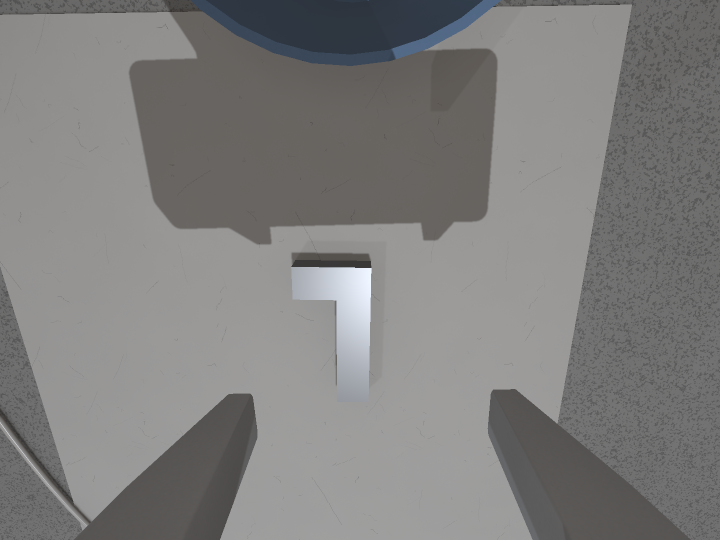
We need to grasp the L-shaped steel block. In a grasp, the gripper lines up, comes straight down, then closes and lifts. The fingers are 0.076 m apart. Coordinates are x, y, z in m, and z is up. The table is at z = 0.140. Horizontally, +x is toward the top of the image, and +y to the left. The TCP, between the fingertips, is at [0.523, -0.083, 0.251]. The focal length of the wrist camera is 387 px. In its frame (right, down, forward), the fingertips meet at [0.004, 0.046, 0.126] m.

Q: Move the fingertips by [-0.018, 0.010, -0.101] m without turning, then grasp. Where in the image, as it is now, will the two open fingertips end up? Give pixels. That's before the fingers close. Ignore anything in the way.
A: [287, 326] and [416, 323]

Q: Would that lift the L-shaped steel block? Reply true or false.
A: true

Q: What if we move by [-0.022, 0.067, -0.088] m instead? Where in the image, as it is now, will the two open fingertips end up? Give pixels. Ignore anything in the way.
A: [182, 341] and [316, 339]

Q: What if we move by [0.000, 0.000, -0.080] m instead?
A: [296, 313] and [442, 310]

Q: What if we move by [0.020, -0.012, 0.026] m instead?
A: [266, 419] and [578, 414]
